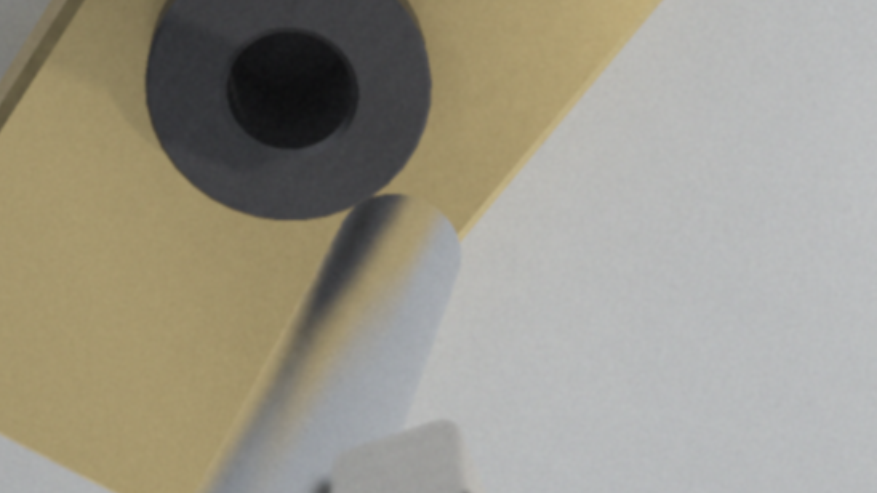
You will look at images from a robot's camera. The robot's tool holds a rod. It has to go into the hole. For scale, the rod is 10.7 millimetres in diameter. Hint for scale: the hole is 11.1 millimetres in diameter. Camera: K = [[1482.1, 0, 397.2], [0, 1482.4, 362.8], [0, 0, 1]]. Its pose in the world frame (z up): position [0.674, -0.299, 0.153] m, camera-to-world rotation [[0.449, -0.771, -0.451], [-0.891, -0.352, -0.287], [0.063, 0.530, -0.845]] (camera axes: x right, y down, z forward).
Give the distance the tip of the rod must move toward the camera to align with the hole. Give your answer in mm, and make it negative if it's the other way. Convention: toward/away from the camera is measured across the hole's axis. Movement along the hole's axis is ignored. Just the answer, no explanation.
9.4
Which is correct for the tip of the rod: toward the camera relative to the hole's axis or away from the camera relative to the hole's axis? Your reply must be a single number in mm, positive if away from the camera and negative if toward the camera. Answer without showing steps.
9.4
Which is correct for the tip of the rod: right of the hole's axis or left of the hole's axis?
Right
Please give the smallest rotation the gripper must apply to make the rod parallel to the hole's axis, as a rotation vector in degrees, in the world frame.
[14, 5, 0]
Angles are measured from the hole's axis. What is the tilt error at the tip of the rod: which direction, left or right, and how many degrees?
Right, 14.5°
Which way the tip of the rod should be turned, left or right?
It should be turned to the left.
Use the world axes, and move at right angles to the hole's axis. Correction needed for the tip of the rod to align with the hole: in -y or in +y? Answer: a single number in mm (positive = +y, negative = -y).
11.9
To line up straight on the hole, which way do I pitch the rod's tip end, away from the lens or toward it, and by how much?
Toward the lens, 2.8°
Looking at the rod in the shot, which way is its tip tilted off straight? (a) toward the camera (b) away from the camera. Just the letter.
b
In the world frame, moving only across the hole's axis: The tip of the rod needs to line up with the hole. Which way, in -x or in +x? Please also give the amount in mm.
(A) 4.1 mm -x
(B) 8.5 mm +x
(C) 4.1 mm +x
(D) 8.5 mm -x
C
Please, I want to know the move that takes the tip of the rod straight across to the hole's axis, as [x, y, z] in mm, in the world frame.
[4.1, 11.9, 0.0]
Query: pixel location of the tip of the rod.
(398, 252)
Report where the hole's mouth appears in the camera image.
(289, 94)
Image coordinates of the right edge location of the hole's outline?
(351, 90)
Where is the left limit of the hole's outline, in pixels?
(226, 98)
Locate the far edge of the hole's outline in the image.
(294, 152)
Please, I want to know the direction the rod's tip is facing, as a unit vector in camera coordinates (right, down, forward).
[0.19, -0.49, 0.85]
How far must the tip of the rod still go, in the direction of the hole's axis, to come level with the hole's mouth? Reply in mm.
13.3 mm
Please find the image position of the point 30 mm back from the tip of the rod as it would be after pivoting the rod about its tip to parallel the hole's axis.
(426, 462)
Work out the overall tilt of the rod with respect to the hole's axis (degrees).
14.8°
